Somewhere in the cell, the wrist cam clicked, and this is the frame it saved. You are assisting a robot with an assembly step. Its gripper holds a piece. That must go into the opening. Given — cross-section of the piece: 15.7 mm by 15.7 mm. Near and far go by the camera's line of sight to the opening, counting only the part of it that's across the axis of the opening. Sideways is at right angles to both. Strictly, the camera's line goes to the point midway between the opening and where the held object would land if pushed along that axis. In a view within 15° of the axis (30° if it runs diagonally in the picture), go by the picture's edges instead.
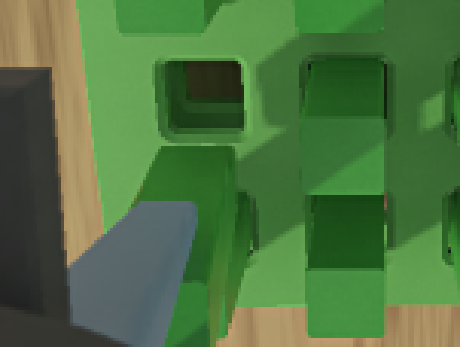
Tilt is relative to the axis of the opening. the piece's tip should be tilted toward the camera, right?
yes
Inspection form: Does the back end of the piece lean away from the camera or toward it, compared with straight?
The back end leans 8.5° toward the camera.
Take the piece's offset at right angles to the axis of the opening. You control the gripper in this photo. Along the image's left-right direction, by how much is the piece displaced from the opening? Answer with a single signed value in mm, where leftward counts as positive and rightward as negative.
-6.4 mm
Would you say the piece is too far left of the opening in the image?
No
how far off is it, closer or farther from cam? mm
farther, 10.9 mm
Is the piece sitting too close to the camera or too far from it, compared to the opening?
Too far
